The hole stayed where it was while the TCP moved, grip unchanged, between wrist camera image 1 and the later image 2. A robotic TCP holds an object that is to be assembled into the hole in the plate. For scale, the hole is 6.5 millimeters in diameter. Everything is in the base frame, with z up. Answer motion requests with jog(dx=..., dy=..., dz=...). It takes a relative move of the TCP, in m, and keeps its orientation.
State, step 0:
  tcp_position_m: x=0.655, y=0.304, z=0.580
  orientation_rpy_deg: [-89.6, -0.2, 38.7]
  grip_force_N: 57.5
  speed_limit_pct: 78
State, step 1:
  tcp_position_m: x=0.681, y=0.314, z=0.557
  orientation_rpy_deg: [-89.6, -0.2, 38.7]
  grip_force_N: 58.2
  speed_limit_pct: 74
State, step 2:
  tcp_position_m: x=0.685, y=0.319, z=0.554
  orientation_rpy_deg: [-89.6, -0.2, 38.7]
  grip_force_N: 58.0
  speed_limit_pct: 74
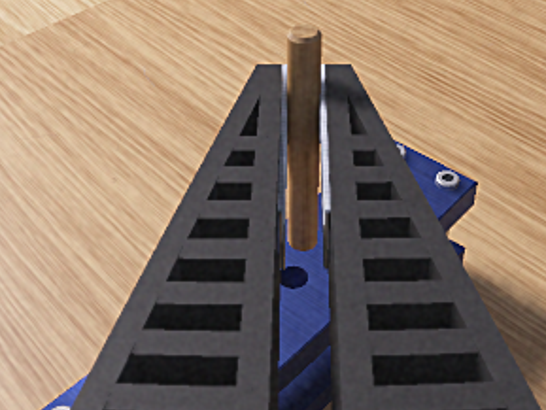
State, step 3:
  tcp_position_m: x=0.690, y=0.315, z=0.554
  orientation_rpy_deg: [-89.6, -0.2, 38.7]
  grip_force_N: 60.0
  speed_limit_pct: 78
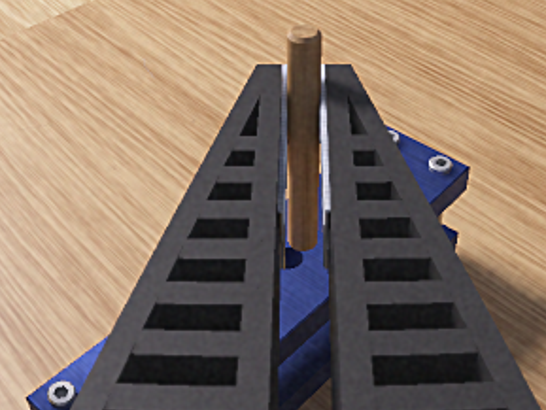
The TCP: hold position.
jog(dx=0.000, dy=0.000, dz=0.000)
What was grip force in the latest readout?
60.0 N
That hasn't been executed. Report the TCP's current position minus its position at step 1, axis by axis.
x=0.009, y=0.001, z=-0.003
